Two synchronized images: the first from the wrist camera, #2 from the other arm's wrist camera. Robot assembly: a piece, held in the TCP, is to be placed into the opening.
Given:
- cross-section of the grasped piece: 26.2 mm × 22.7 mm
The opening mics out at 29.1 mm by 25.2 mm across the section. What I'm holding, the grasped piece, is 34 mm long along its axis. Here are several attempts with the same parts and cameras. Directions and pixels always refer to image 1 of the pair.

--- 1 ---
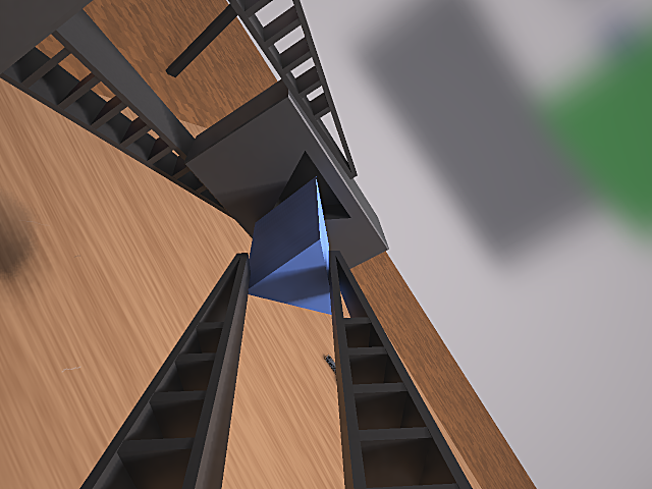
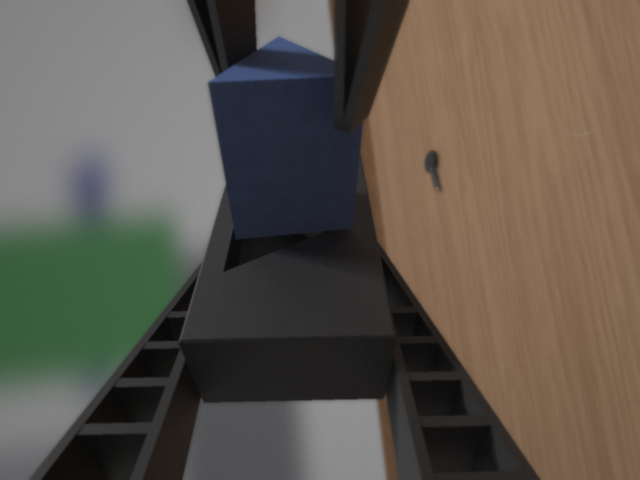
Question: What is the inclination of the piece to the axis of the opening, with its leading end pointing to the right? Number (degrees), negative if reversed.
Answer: 2.1

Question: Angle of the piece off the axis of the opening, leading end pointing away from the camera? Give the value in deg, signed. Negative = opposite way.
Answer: 1.1

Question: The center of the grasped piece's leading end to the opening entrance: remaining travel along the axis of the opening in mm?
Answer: 1.3 mm

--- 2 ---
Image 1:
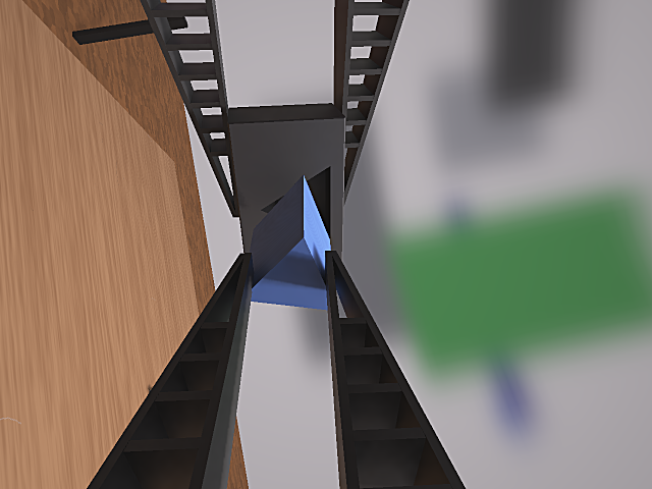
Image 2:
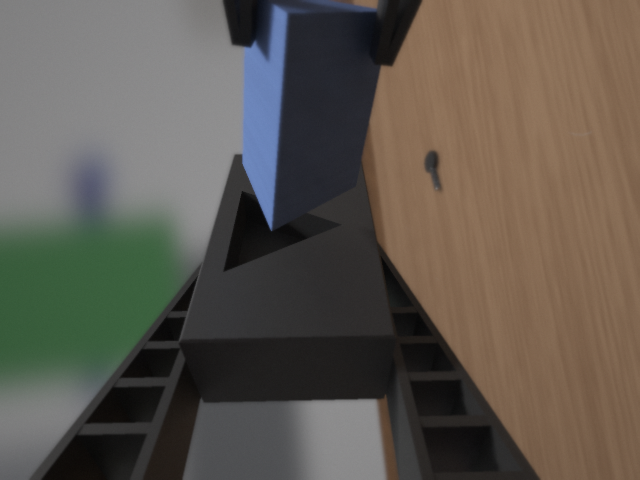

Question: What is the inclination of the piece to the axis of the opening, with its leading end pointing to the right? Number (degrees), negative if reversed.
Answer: 8.8

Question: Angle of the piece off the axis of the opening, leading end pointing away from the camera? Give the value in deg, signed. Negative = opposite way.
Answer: -2.3

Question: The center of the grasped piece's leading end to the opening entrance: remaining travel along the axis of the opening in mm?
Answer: 11.3 mm

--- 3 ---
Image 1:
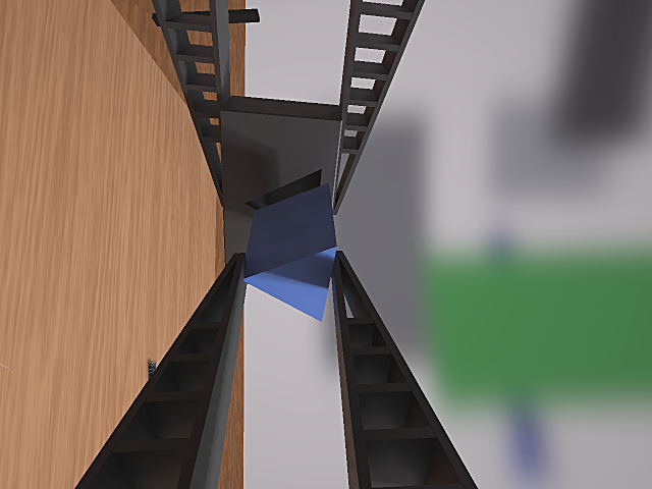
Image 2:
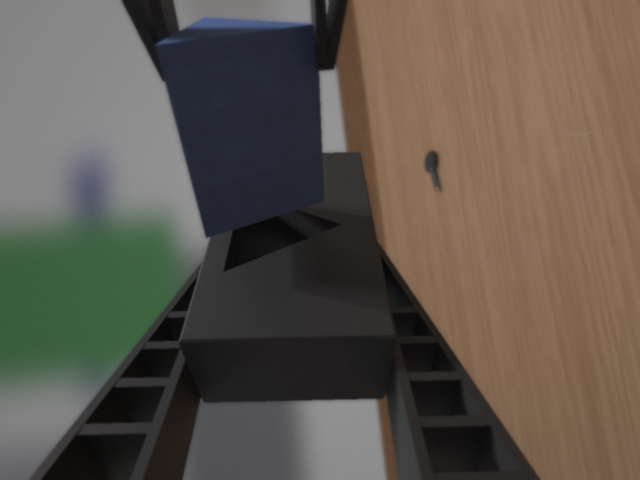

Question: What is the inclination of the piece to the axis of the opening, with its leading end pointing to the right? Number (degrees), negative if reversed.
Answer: -1.7

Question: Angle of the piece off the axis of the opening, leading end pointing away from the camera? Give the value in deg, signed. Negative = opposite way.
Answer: -4.3

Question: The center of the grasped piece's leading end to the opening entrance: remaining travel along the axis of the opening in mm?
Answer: 7.2 mm

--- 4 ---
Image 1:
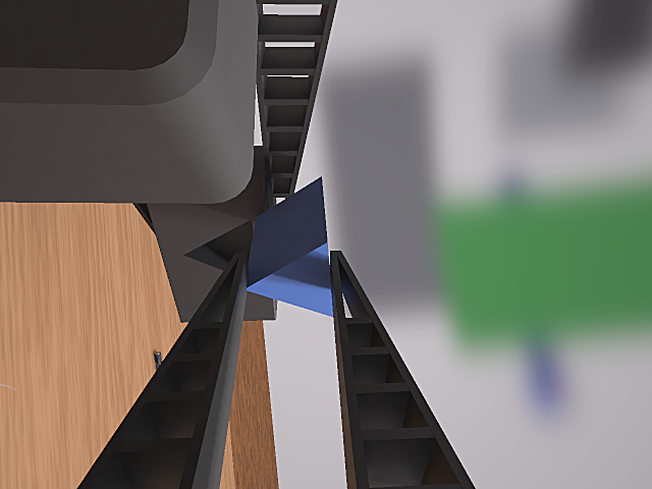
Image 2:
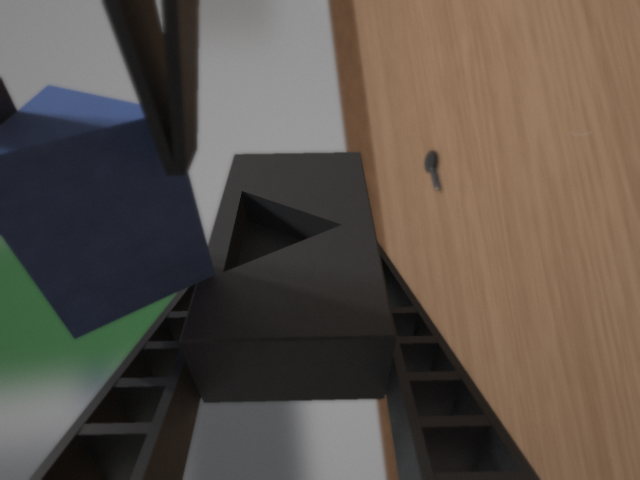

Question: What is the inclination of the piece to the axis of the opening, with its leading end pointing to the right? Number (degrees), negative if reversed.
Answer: 0.0

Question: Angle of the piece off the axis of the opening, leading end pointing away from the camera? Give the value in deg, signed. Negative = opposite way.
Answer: 0.0

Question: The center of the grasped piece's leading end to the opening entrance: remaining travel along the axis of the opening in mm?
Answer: 0.2 mm

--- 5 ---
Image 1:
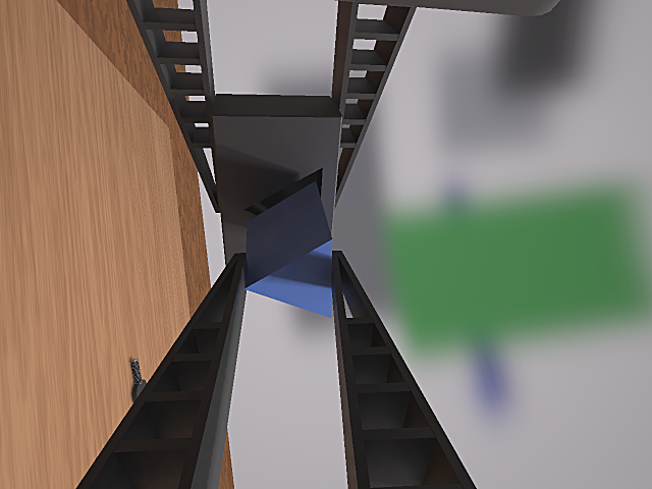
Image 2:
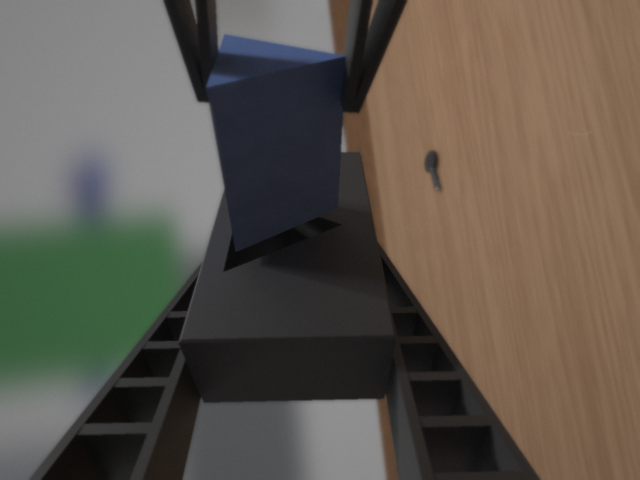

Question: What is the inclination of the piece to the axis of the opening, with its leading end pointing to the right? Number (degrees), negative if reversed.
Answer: 1.1

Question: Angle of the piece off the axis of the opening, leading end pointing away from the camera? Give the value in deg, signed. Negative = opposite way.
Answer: 2.1

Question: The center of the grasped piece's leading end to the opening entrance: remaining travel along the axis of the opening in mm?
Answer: 2.6 mm
